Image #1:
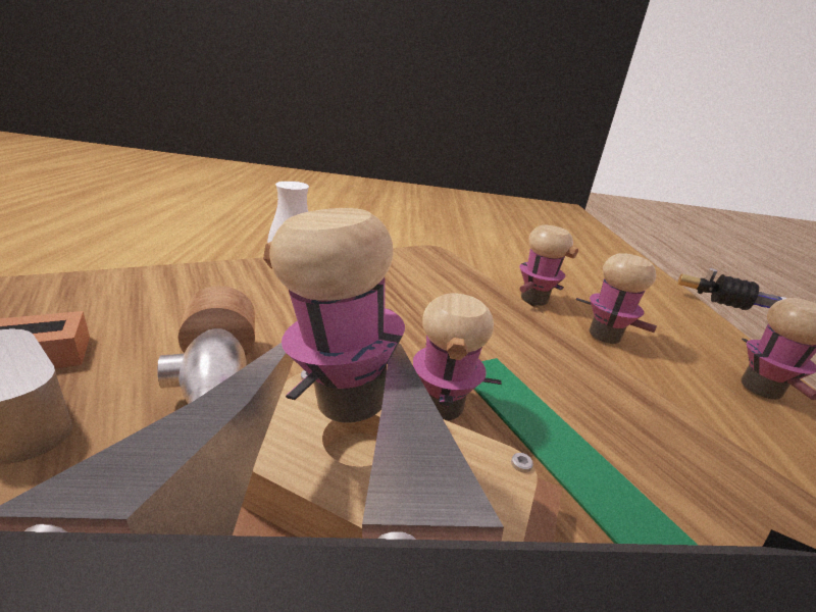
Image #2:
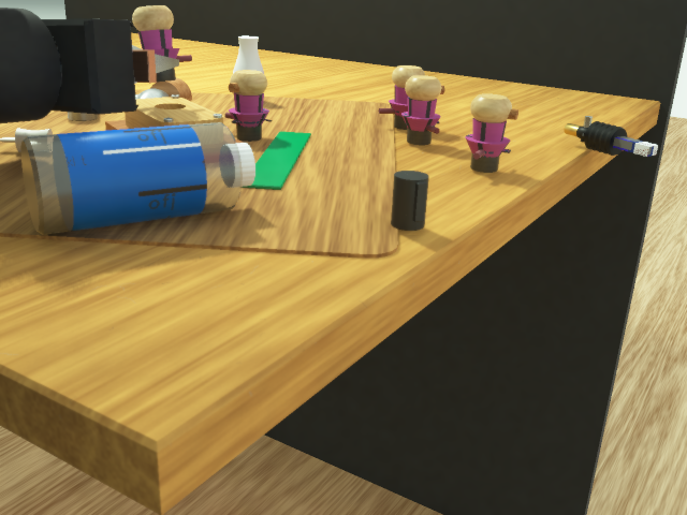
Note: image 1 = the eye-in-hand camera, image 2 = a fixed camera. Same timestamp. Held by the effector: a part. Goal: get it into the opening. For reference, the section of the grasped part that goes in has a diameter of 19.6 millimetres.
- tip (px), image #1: (353, 399)
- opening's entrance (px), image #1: (359, 437)
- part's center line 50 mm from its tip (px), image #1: (328, 222)
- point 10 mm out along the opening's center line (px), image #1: (361, 412)
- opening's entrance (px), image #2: (170, 106)
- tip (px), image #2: (162, 81)
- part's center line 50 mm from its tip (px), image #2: (151, 8)
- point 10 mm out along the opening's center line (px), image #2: (169, 92)
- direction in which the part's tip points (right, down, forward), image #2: [0.09, 0.96, 0.26]
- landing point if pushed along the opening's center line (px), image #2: (163, 106)
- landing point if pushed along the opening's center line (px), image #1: (350, 447)

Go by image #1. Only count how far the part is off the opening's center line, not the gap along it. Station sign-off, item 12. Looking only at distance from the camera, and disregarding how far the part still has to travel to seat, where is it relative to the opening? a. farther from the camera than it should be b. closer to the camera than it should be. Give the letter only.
b

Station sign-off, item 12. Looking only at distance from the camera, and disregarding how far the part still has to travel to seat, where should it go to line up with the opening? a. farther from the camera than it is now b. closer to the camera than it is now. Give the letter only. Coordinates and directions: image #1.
a

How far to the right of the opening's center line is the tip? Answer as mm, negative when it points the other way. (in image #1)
-2.5

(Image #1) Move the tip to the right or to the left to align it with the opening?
right

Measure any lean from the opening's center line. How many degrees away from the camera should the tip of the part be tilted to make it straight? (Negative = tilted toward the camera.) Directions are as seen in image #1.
3°

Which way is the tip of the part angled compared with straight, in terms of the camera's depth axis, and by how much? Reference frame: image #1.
Toward the camera, 3°

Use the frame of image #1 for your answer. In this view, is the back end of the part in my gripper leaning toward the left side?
Yes
